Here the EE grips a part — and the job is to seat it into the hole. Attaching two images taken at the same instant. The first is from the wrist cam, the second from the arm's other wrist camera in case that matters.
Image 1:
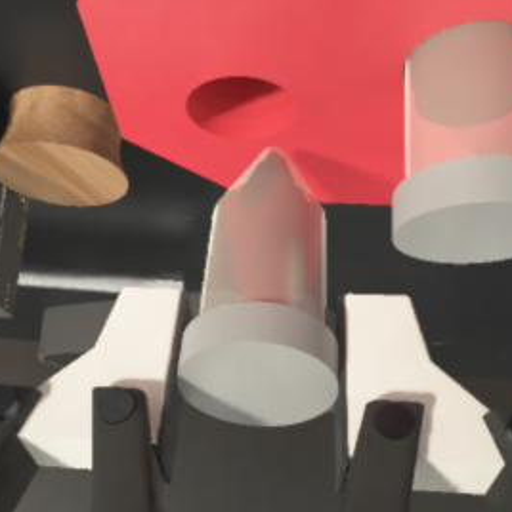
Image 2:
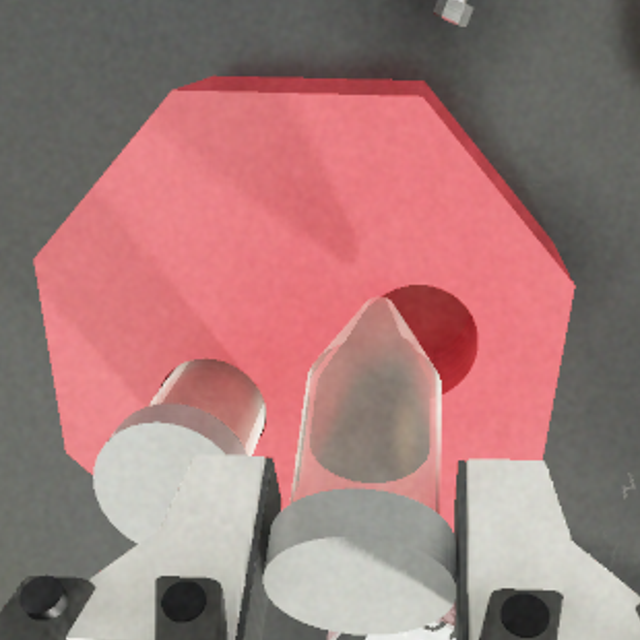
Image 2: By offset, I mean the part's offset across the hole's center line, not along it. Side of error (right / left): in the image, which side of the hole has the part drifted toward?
Left

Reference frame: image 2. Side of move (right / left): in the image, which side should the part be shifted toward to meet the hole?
Right

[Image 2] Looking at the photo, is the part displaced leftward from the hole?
Yes

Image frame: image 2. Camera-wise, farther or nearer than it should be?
Nearer

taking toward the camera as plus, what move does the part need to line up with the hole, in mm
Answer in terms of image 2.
-7 mm

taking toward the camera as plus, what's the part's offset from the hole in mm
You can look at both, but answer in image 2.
+7 mm

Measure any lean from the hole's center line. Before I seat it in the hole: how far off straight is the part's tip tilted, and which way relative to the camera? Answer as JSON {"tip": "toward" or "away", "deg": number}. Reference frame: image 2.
{"tip": "toward", "deg": 22}

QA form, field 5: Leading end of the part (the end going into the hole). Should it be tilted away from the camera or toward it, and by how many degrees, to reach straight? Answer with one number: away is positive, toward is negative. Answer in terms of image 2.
22°
